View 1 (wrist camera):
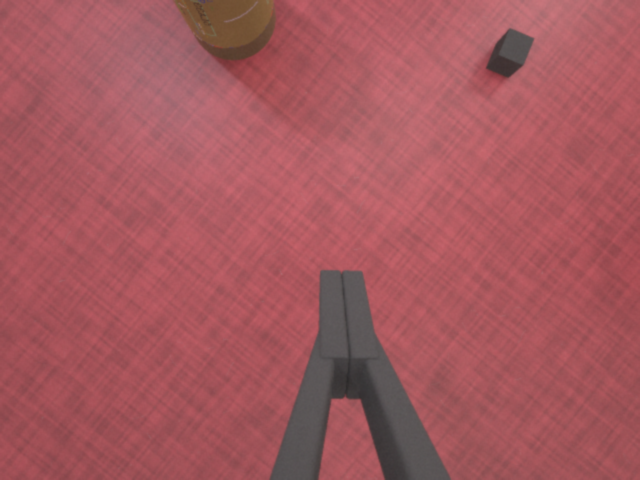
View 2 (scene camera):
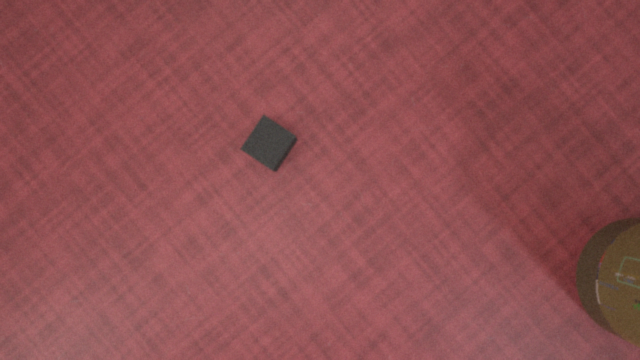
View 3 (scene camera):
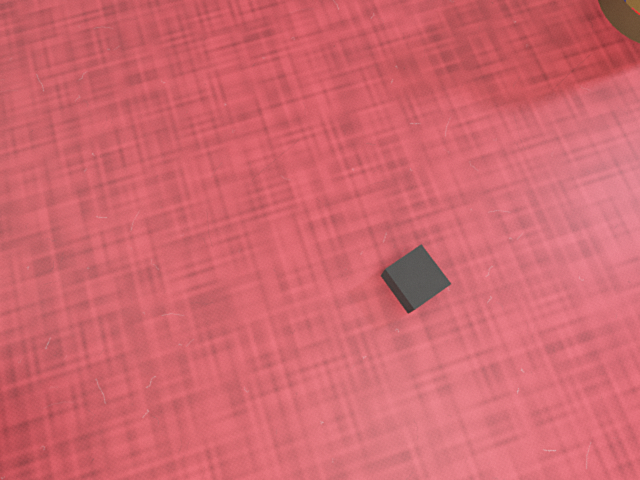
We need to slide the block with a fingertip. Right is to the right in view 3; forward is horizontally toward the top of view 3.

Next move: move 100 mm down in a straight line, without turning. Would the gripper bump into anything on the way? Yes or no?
No
